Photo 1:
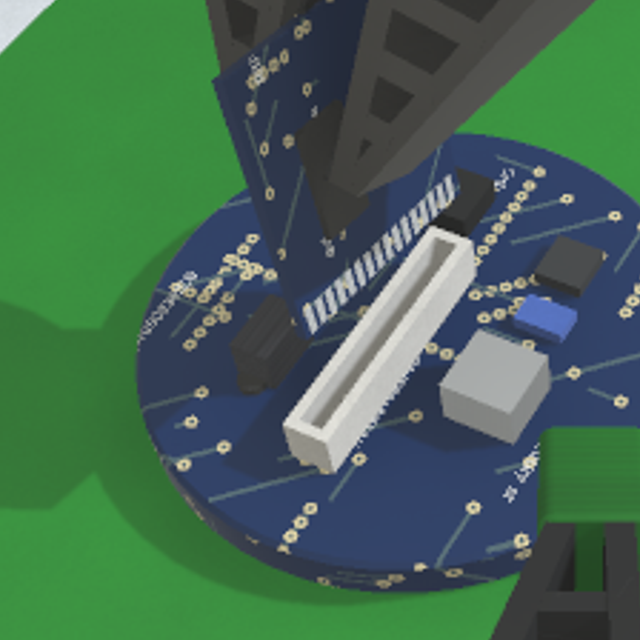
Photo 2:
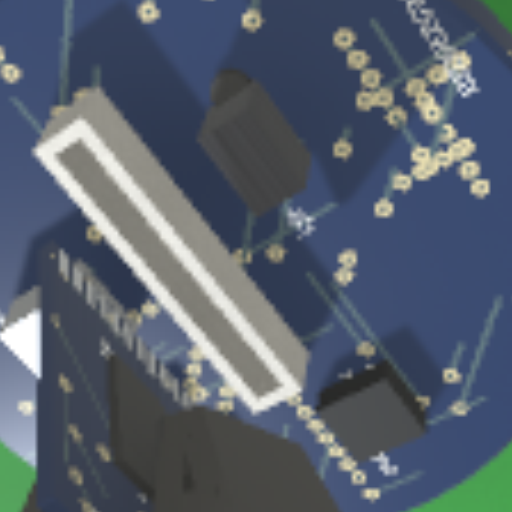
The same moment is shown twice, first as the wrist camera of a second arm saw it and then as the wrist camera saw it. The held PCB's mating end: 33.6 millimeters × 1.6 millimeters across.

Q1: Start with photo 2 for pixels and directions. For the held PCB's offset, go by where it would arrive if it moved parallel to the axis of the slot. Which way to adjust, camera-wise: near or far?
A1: Near.

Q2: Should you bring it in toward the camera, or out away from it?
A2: In toward the camera

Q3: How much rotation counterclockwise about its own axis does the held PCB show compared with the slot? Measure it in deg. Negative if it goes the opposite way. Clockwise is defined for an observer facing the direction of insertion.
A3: -3.4

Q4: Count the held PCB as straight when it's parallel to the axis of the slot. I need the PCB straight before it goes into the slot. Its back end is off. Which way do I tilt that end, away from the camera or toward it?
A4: Away from the camera.

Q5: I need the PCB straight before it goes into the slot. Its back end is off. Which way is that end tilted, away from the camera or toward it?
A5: Toward the camera.

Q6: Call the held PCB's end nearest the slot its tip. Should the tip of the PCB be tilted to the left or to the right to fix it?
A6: The tip should be tilted to the right.

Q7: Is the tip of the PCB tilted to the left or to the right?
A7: The tip is tilted to the left.
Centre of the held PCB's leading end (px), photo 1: (383,263)
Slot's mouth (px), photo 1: (381,329)
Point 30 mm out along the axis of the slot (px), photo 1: (348,165)
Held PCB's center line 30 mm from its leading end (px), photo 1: (324,49)
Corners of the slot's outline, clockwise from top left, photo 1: (435,236), (457,244), (322,429), (299,419)
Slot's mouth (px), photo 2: (175,277)
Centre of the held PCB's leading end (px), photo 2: (151,361)
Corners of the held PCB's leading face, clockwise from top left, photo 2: (39,248), (53,239), (247,458), (234,465)
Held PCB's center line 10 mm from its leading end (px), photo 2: (157,424)
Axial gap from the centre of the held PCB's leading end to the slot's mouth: 12 mm
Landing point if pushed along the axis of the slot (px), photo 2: (172,292)
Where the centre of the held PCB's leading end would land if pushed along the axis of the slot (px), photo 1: (395,325)

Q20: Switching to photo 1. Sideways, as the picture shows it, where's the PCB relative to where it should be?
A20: Too far right

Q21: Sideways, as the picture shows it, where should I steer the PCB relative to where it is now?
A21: Further left
